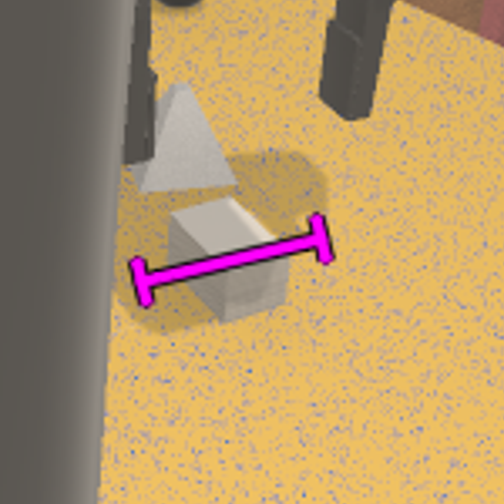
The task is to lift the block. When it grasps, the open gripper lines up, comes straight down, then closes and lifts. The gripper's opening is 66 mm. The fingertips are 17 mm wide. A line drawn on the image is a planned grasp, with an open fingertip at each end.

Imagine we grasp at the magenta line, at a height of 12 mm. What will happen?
It's held firmly, and lifts cleanly.
